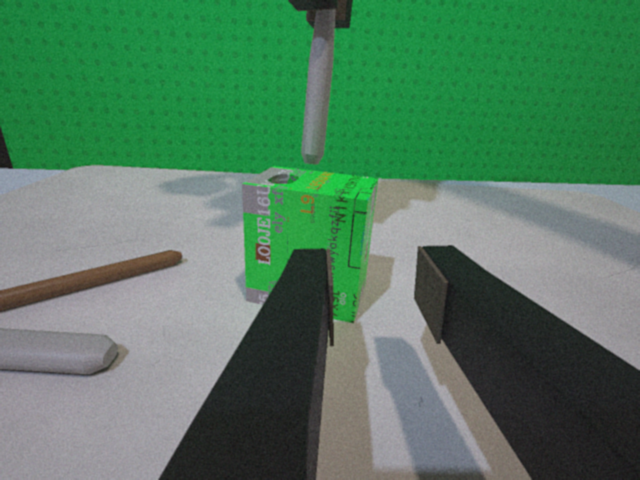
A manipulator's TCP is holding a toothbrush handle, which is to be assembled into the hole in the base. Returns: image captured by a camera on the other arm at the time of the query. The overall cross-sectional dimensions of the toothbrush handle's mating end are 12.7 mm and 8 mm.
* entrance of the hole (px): (283, 178)
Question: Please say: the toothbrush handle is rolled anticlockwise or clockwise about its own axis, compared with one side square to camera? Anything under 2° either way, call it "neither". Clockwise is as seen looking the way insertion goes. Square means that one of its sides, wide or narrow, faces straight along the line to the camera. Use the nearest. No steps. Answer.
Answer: clockwise
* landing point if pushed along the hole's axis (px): (311, 165)
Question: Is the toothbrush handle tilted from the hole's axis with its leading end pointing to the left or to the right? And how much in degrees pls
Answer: 3° left
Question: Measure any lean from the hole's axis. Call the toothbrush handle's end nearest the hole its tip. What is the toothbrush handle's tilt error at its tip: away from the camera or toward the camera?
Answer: The tip is off by 8° toward the camera.
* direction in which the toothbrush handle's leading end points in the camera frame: [-0.10, 0.96, 0.27]
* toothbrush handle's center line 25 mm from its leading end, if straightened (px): (314, 100)
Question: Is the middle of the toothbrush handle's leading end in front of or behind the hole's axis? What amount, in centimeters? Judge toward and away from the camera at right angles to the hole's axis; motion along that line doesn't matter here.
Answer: 2.39 cm behind
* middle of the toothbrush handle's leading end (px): (311, 163)
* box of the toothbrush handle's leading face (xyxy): [304, 162, 318, 164]
